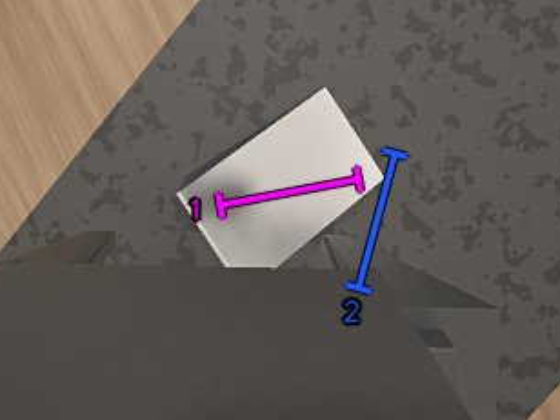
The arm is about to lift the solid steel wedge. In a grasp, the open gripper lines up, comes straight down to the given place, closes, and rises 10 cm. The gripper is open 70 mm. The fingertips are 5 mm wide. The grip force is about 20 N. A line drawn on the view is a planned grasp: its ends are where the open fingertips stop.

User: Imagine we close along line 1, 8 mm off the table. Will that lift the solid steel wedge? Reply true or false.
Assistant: false
